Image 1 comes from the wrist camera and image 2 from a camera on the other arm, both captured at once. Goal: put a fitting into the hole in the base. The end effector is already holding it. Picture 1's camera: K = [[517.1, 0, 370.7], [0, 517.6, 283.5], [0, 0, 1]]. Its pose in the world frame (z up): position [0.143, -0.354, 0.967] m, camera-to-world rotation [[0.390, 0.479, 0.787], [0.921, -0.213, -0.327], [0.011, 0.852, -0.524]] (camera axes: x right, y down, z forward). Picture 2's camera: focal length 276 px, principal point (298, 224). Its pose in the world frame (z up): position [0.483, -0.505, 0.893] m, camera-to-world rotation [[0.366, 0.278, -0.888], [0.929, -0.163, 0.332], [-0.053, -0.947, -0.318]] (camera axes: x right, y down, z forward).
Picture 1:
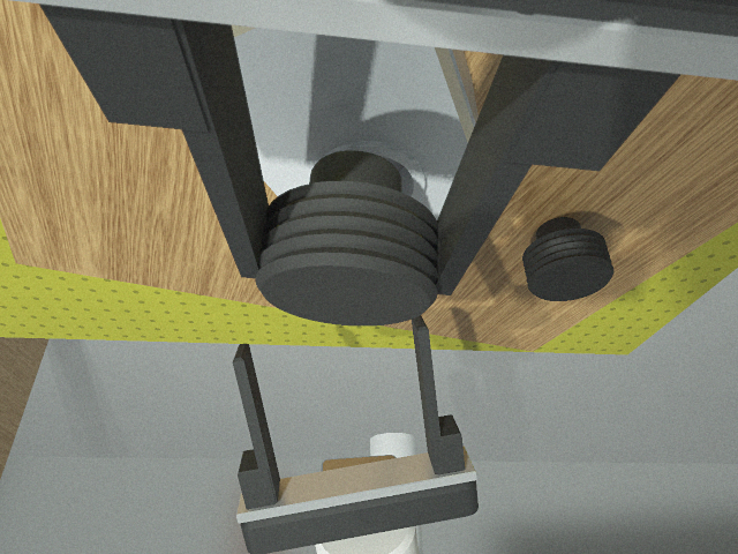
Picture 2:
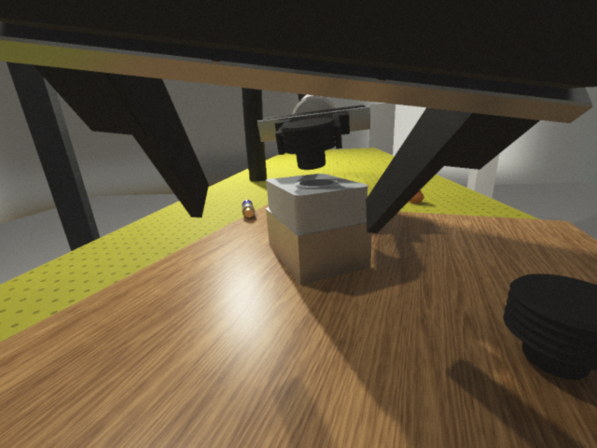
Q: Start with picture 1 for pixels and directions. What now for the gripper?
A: Tilt the fitting's rear end 4.1 degrees to the right and 9.4 degrees nearer to the camera, pivoting on its leading end. Shift the fitting 3.7 mm to the right and 18.6 mm further from the camera. Then guide it straight in.
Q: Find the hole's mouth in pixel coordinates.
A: (368, 188)
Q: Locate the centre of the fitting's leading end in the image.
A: (356, 177)
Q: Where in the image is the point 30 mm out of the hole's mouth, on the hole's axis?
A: (369, 262)
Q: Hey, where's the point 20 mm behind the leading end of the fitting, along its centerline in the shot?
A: (351, 238)
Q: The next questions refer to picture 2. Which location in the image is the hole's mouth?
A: (316, 182)
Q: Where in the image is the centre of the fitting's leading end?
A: (311, 165)
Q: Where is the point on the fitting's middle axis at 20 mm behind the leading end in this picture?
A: (309, 144)
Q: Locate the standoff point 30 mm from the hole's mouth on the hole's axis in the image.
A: (315, 147)
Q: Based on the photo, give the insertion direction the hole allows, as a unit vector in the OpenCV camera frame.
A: [0.05, 0.95, 0.32]
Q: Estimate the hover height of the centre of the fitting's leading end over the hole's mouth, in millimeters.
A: 12.6
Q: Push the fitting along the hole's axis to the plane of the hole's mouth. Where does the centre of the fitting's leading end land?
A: (312, 179)
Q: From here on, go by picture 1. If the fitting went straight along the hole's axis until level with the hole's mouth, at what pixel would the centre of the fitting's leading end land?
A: (356, 146)
